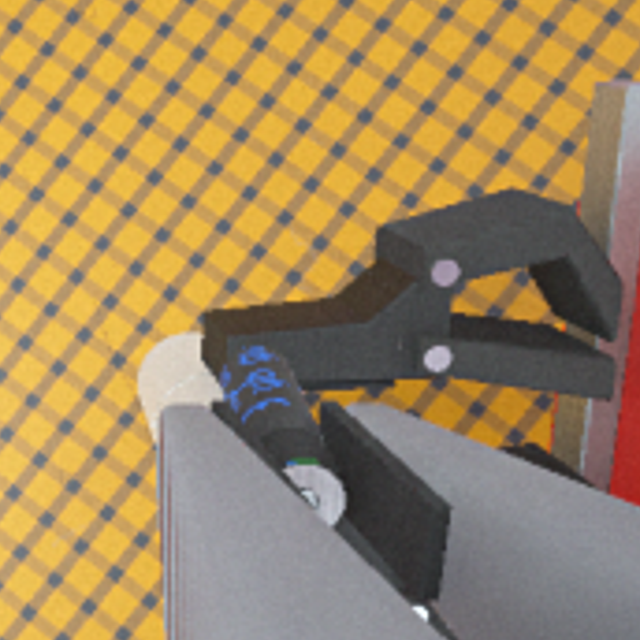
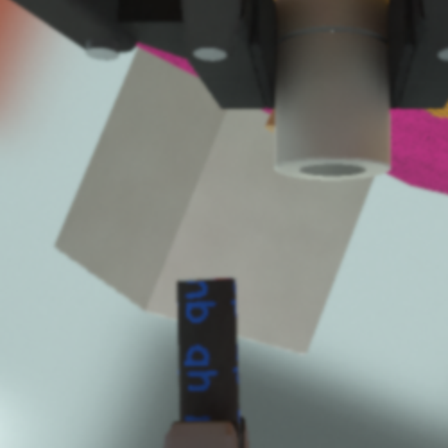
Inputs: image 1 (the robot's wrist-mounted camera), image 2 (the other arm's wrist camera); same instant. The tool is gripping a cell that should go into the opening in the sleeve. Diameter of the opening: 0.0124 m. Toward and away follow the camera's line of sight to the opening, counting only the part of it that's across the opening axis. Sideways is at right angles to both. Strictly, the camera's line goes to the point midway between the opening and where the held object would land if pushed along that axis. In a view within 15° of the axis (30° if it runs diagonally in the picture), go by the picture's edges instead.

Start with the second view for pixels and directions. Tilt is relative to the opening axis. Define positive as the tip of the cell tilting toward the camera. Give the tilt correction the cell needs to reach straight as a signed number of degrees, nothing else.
-3
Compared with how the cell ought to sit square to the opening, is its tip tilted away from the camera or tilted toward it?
Toward it
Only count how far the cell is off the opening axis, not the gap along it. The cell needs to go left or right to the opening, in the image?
Right
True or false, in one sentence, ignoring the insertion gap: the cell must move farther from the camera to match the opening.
False, it must not move farther from the camera.
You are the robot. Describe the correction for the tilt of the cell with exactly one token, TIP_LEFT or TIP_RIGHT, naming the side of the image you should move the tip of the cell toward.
TIP_RIGHT
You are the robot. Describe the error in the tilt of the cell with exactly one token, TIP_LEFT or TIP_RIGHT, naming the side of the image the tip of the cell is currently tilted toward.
TIP_LEFT
